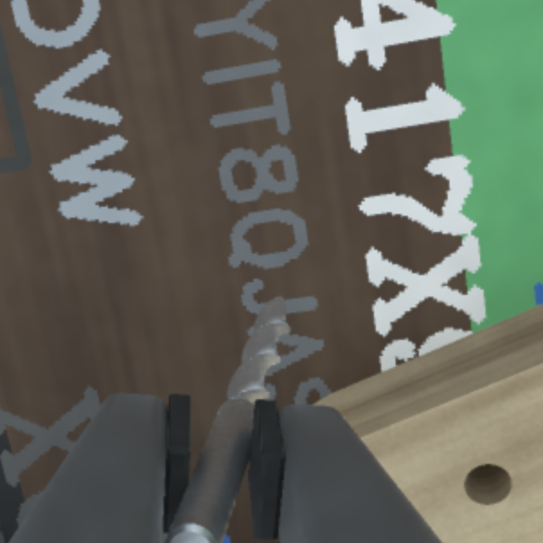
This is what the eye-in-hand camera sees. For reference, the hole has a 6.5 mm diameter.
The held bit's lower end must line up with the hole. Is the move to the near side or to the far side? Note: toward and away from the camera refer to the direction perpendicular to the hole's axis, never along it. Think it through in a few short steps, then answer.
Leading end at (277, 312), hole at (487, 484)
Gap along the axis ≈ 1.6 mm
Pushed straight in, it lands at (278, 308)
Its miss has a component of 194.6 px to the near side
Scale that way ≈ 6.56 px/mm
Offset = 194.6 / 6.56 = 29.7 mm
Answer: Far side
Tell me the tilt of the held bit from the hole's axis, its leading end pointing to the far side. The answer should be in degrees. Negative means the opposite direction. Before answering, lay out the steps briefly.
Leading end at (277, 312)
50 mm back along its center line: (221, 465)
If it were straight, that would be at (259, 489)
The difference has a component of 26.9 px to the near side
At about 8.98 px/mm, that's 26.9 / 8.98 = 3.0 mm
Its back end leans asin(3.0 / 50) = 3° that way, so its leading end points to the far side
Answer: 3
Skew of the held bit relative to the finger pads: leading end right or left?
Right
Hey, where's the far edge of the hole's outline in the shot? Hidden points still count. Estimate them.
(489, 504)
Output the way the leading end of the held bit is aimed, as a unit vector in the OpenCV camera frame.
[0.23, -0.34, 0.91]
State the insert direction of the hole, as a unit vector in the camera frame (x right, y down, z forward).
[0.16, -0.39, 0.91]
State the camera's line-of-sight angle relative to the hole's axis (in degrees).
29
